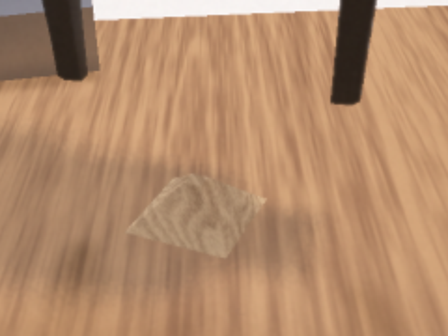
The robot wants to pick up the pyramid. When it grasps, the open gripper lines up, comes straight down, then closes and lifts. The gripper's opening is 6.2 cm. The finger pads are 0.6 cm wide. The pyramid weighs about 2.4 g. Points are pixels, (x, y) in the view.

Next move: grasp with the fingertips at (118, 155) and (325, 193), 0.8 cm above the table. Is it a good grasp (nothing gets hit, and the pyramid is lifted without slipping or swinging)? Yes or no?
No
